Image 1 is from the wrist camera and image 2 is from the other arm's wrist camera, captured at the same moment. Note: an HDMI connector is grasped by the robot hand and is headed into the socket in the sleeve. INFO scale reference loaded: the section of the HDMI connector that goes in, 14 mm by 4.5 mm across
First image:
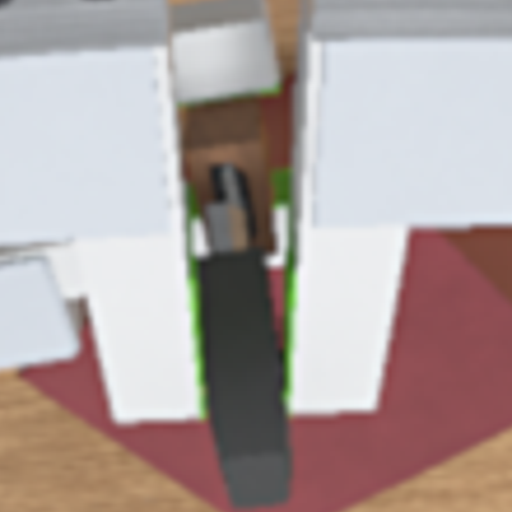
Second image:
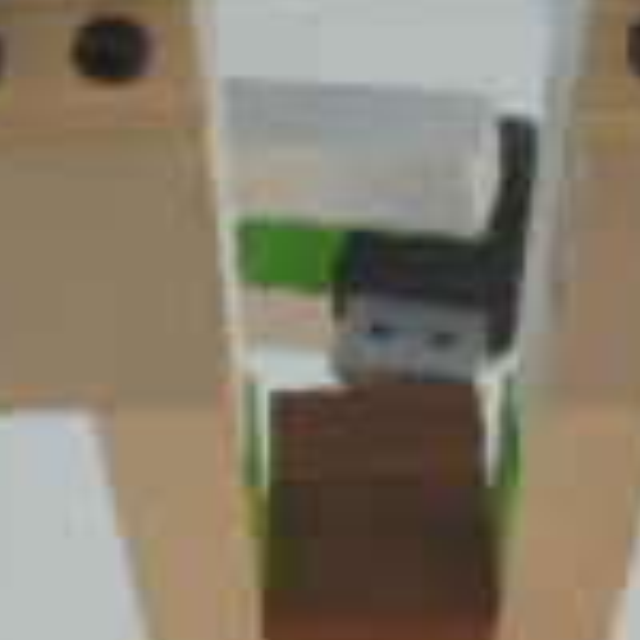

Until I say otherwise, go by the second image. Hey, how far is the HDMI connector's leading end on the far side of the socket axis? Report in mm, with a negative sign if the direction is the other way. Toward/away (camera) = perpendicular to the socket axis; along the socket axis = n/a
-1.1

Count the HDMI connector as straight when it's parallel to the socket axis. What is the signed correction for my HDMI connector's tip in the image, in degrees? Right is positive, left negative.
14°

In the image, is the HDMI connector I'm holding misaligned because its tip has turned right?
No

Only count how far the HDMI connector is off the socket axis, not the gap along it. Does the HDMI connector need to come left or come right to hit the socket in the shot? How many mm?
Left, 2.5 mm

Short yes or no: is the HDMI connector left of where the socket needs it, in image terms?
No

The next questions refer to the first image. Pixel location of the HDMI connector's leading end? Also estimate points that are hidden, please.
(229, 236)

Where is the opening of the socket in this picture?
(234, 206)

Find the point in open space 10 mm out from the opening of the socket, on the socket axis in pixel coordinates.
(237, 252)

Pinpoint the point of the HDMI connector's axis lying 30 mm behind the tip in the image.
(251, 432)

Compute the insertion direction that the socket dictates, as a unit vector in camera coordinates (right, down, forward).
[-0.04, -0.73, 0.69]

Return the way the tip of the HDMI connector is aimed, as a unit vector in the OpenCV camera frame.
[-0.10, -0.86, 0.49]

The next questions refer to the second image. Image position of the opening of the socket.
(376, 420)

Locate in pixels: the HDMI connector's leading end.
(401, 385)

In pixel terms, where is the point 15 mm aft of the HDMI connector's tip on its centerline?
(433, 272)

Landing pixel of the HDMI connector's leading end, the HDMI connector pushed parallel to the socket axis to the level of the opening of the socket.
(402, 412)

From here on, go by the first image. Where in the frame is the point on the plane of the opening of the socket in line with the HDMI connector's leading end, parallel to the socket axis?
(228, 221)

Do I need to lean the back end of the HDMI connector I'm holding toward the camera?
Yes.

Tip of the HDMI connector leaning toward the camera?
Yes
